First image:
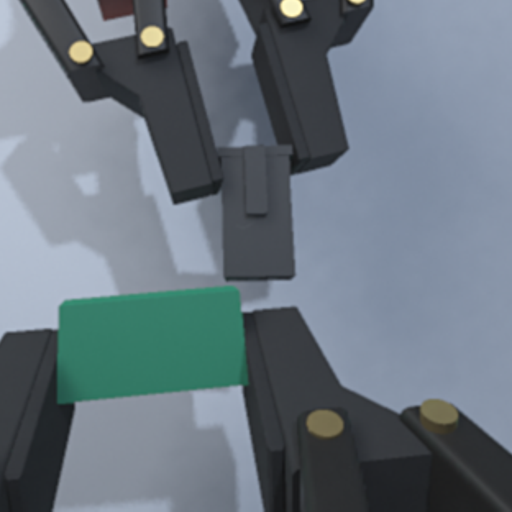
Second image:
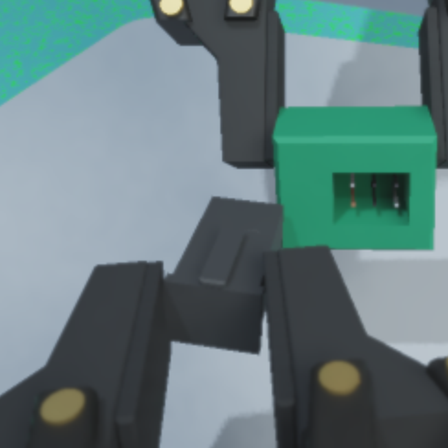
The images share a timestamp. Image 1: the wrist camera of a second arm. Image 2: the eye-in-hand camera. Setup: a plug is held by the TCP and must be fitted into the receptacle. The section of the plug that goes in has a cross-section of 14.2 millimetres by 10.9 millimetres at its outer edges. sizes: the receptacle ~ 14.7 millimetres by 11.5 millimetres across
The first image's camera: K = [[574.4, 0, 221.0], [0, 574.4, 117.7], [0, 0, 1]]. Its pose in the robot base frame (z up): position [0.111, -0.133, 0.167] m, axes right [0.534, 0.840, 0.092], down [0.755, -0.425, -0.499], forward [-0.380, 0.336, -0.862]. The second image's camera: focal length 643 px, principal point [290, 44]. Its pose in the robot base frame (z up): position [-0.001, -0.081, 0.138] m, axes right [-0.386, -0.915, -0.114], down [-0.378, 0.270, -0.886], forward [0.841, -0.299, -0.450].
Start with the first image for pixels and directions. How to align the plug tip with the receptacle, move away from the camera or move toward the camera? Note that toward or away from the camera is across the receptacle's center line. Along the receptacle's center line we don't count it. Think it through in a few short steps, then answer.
The first image: tip at [259, 279], receptacle at [137, 296]
The second image: tip at [247, 223], receptacle at [371, 199]
Let g be the gap along the axis, d the offset away from the first image's camera, and s the offset to the right in the first image
s ≈ 24.1 mm
In the first image it looks 1.2 mm out along the axis: 1.0 g - 0.04 d = 1.2
In the second image it looks 3.6 mm out along the axis: 0.5 g + 0.86 d - 0.07 s = 3.6
Solving: g = 1.4 mm, d = 5.3 mm
Final answer: Toward
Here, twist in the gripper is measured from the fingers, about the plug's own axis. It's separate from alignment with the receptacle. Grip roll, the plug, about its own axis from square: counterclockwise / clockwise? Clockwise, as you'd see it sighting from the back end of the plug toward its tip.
Clockwise
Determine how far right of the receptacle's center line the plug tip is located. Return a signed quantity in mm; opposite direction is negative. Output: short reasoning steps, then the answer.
Tip at [259, 279], receptacle at [137, 296]
Gap along the axis ≈ 1.3 mm
Pushed straight in, it lands at [259, 286]
Its miss has a component of 122.2 px right
Scale that way ≈ 5.07 px/mm
Offset = 122.2 / 5.07 = 24.1 mm
Final answer: +24.1
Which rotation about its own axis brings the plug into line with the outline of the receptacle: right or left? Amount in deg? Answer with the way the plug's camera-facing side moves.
Right, 5°
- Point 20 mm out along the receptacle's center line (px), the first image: [134, 193]
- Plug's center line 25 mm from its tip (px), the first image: [254, 161]
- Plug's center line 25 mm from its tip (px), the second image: [214, 310]
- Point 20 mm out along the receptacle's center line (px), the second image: [375, 262]
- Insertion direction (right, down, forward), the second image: [0.08, -0.28, 0.96]
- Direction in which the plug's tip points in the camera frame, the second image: [0.15, -0.29, 0.94]
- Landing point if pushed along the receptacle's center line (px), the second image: [248, 220]
